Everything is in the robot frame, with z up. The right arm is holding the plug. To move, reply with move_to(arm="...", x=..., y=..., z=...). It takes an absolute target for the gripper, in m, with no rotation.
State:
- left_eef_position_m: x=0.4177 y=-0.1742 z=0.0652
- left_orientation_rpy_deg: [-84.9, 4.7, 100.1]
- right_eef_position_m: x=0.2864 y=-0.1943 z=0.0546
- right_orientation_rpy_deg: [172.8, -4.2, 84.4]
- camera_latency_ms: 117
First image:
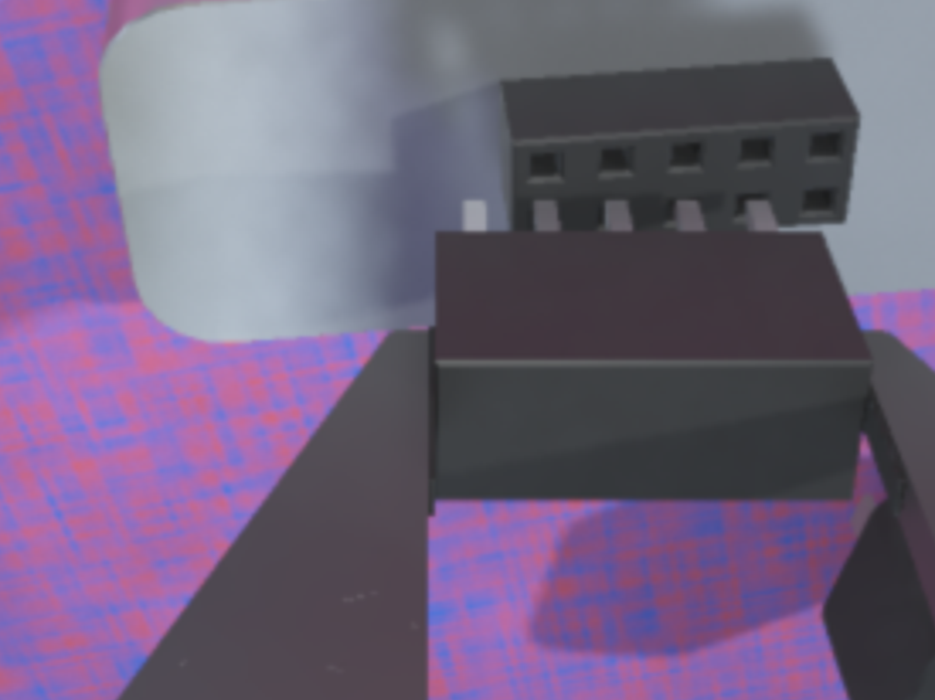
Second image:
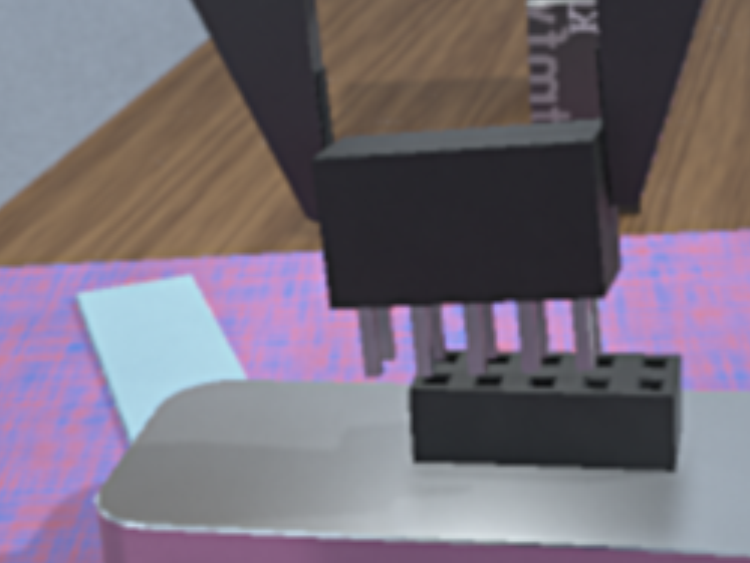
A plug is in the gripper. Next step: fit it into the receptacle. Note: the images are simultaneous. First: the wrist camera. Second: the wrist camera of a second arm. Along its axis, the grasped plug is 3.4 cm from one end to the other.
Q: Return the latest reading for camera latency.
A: 117 ms

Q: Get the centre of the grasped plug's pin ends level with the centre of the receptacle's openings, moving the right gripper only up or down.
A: move_to(arm="right", x=0.2864, y=-0.1943, z=0.0515)
